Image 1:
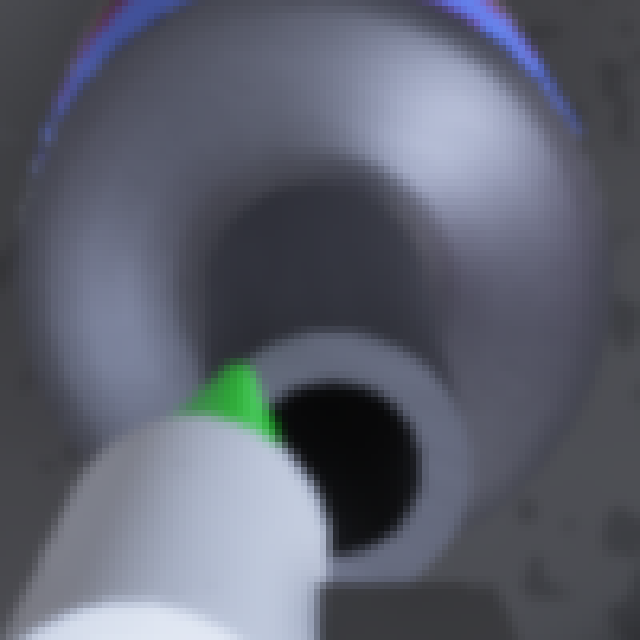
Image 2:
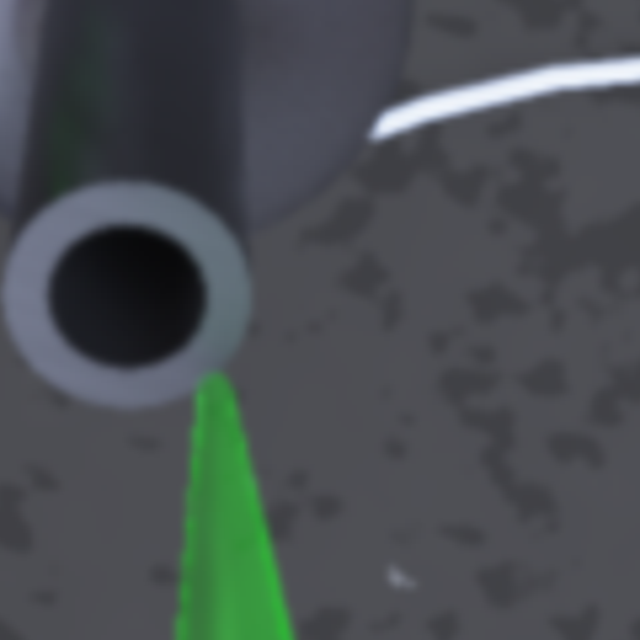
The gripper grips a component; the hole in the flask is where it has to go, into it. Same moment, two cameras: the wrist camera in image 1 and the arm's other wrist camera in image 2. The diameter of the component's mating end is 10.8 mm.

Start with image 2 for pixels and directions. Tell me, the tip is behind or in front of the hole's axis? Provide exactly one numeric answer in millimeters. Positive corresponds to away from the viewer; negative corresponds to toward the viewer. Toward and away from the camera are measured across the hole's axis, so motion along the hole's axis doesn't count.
+6
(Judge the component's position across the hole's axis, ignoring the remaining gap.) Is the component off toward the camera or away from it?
away
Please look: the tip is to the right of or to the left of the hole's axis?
right
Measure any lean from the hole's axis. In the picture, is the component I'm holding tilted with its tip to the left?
Yes
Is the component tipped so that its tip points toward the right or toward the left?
Its tip points toward the left.
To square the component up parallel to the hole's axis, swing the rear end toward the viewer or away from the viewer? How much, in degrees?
toward, 5°
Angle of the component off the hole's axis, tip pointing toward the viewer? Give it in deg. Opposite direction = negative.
+5
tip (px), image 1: (237, 381)
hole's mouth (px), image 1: (333, 468)
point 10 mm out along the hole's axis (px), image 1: (337, 509)
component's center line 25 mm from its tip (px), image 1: (220, 446)
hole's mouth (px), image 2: (127, 297)
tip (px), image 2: (214, 386)
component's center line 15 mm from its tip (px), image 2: (223, 502)
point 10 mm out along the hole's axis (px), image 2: (124, 359)
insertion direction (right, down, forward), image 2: [-0.03, -0.47, 0.88]
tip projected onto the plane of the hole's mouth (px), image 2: (214, 372)
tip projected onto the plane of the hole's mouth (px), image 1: (237, 373)
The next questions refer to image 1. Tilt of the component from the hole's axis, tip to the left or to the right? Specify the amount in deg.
right, 2°
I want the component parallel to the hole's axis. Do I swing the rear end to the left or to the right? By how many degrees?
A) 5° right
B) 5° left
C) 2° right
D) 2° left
C
